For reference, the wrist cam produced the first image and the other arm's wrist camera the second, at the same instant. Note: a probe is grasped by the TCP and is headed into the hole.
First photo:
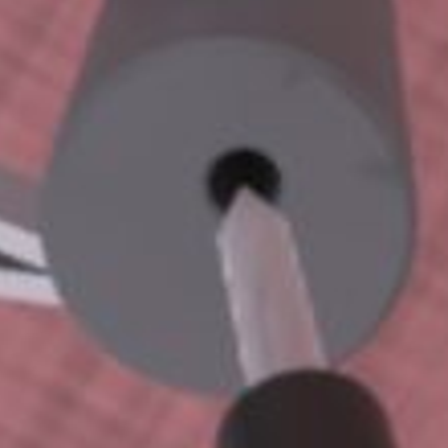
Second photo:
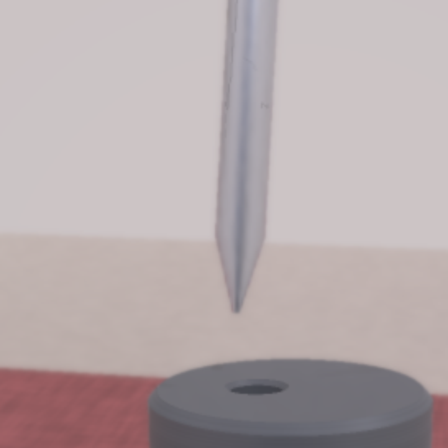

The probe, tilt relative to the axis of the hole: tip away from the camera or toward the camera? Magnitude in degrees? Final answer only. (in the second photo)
9° toward
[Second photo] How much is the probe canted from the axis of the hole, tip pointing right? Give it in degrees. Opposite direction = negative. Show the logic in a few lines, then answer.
Tip at (235, 313)
30 mm back along its center line: (251, 27)
If it were straight, that would be at (232, 17)
The difference has a component of 18.7 px right
At about 9.78 px/mm, that's 18.7 / 9.78 = 1.9 mm
Its rear end leans asin(1.9 / 30) = 4° that way, so its tip points left
Final answer: -4
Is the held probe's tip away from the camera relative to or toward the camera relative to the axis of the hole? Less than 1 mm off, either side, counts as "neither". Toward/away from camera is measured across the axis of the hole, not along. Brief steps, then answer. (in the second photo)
The second photo: tip at (235, 313), hole at (256, 386)
The first photo: tip at (243, 192), hole at (244, 186)
Let g be the gap along the axis, d the offset away from the second photo's camera, and s the offset to the right in the second photo
s ≈ -2.2 mm
In the second photo it looks 7.7 mm out along the axis: 0.97 g + 0.24 d = 7.7
In the first photo it looks 0.0 mm across the axis (right is positive): 0.97 d - 0.23 s = 0.0
Solving: g = 8.1 mm, d = -0.5 mm
Final answer: neither
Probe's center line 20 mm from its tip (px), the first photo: (272, 314)
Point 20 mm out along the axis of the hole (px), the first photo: (236, 274)
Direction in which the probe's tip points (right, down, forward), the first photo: [-0.17, -0.43, 0.89]
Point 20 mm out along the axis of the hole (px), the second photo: (255, 199)
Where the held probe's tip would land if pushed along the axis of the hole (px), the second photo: (236, 387)
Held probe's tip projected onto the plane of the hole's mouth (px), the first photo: (246, 159)
